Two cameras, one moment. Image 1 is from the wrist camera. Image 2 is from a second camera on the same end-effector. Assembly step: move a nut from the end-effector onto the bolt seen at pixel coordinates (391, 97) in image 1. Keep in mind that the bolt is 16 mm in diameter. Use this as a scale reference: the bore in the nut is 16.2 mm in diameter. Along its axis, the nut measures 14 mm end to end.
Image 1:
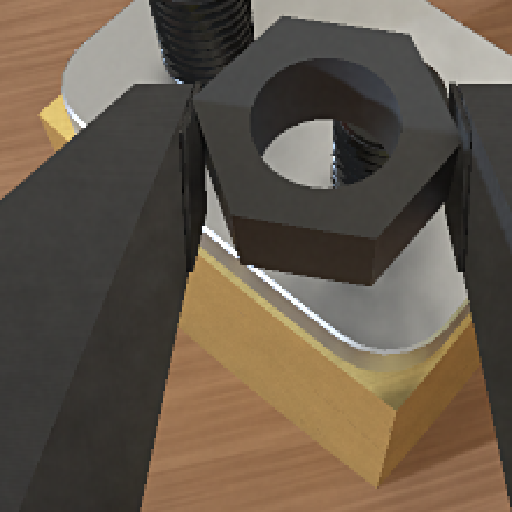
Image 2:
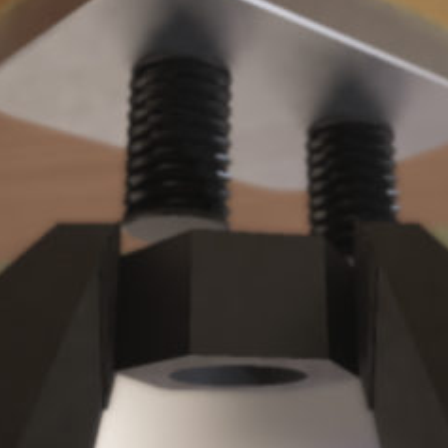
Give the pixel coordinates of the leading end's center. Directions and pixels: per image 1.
[325, 178]
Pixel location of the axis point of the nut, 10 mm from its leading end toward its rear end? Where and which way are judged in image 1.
[325, 137]
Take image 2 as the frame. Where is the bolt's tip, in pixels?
[176, 231]
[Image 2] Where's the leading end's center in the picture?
[238, 260]
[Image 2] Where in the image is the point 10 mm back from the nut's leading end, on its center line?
[238, 344]
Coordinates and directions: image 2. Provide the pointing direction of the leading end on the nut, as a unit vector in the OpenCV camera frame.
[0.00, -0.89, 0.45]
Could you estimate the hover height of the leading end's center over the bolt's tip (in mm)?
8.6 mm
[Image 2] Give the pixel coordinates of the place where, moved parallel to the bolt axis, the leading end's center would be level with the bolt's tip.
[238, 193]
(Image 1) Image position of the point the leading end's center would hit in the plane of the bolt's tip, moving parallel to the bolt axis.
[325, 209]
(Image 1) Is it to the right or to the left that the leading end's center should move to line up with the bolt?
Right
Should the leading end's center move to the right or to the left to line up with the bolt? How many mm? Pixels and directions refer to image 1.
Right, 7.6 mm
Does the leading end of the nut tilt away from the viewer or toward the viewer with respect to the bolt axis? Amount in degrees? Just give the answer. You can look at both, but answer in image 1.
0°
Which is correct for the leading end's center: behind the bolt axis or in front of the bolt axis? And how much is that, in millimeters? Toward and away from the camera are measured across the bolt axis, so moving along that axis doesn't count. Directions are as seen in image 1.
In front, 17.0 mm
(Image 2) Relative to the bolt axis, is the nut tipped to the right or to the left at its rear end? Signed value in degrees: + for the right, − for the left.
0
